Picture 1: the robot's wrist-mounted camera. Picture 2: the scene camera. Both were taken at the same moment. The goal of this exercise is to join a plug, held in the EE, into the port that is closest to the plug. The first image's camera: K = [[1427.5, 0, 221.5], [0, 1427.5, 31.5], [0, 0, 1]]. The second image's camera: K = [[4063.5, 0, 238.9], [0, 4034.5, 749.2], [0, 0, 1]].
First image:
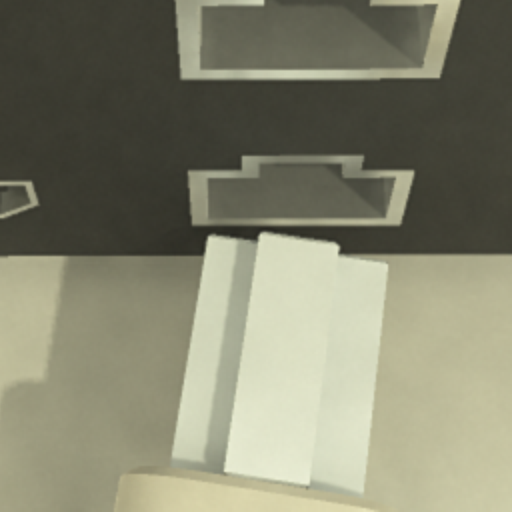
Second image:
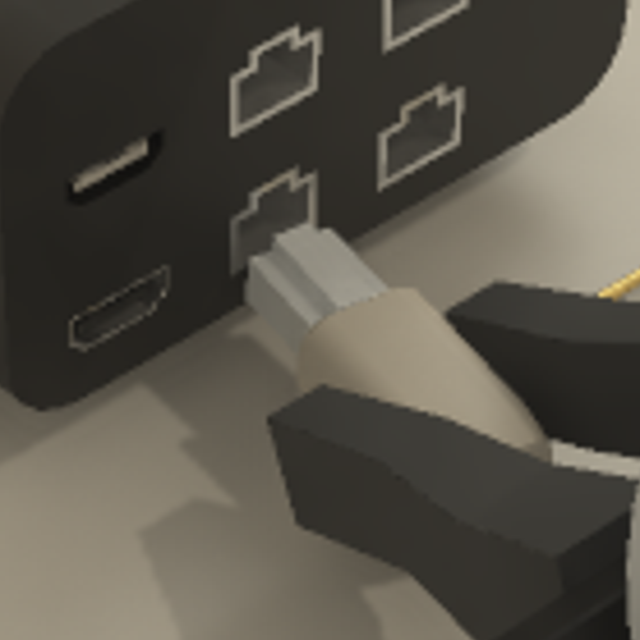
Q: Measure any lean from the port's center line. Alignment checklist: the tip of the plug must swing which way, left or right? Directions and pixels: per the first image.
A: left
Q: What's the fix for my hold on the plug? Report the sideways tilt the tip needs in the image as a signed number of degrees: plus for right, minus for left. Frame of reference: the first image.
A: -9°
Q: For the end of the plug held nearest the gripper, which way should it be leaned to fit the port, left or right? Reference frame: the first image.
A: right
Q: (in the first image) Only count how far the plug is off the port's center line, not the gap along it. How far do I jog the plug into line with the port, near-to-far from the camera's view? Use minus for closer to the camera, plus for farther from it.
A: -4.4 mm
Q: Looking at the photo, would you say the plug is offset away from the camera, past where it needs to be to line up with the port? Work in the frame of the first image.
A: Yes
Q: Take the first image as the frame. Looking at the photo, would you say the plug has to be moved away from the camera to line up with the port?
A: No
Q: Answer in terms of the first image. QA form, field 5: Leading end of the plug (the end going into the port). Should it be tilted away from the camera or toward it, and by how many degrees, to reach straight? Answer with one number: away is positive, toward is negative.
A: 3°
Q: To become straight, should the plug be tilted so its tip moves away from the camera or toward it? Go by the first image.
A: It should be tilted so its tip moves away from the camera.
